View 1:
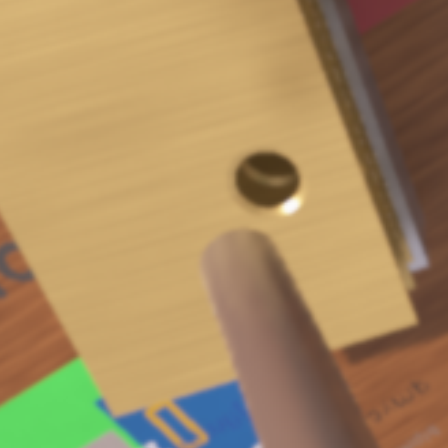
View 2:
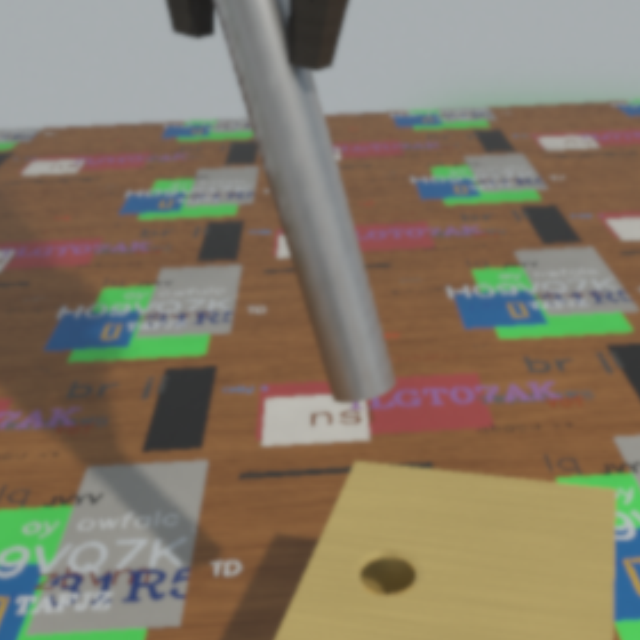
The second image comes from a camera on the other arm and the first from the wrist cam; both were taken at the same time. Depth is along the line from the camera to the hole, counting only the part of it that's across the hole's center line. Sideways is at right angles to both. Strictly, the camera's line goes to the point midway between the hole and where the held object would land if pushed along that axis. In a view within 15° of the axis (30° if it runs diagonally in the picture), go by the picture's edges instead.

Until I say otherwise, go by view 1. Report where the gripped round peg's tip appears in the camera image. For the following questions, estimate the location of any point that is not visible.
(241, 263)

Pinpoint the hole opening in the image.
(267, 181)

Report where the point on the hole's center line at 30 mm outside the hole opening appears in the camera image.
(252, 239)

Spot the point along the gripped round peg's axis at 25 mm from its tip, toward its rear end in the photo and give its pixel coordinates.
(271, 334)

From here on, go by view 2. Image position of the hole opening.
(387, 572)

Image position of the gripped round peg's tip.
(364, 389)

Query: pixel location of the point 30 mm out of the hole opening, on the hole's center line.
(385, 469)

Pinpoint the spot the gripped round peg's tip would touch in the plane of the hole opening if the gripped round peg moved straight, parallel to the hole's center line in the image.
(372, 585)

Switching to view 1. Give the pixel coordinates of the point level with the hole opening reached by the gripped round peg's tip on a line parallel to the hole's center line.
(269, 155)

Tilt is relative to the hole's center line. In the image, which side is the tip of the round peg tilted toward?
Left

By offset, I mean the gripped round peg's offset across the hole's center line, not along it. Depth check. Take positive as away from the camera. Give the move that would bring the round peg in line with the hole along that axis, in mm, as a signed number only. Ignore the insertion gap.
+6.2

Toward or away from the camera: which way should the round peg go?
Away from the camera

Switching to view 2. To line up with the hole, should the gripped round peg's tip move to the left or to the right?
Right

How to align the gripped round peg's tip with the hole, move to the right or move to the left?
Right

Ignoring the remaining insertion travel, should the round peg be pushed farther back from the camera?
Yes.

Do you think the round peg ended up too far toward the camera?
Yes
